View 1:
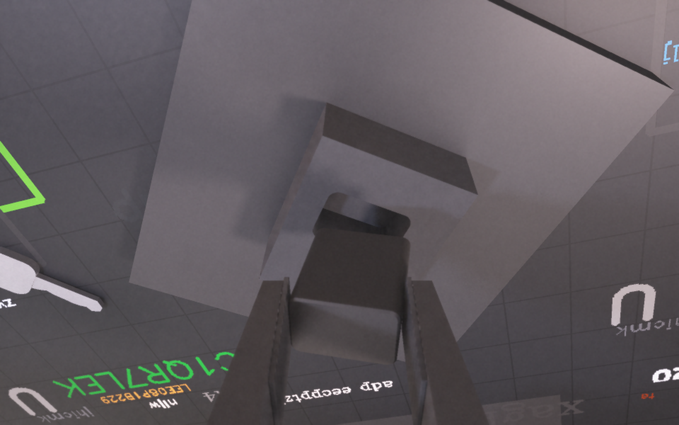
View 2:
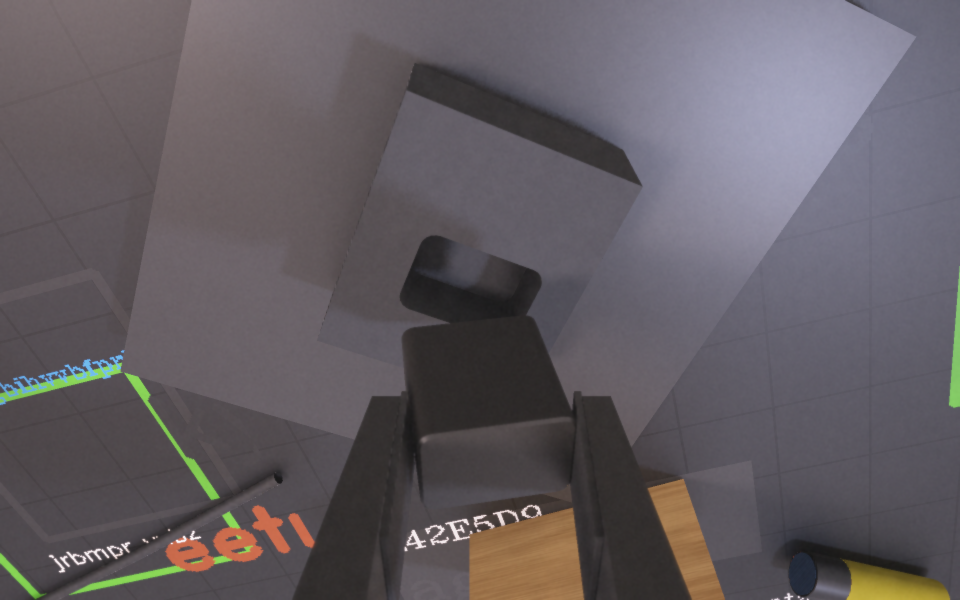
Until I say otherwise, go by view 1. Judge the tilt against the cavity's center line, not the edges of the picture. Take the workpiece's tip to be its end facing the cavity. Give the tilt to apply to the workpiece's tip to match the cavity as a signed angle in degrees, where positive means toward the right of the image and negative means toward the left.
-9°
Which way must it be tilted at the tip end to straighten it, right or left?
left
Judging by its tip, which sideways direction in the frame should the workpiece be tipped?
Left
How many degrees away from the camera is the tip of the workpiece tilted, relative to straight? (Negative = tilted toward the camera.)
4°
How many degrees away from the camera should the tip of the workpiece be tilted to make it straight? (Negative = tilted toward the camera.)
-4°
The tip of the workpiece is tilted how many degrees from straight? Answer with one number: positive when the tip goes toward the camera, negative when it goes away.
-4°
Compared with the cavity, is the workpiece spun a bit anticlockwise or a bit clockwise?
anticlockwise
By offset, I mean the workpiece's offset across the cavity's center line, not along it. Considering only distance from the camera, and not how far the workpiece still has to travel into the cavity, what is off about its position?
It is too close to the camera
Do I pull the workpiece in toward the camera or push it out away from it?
Push it out away from the camera, 3.7 mm.
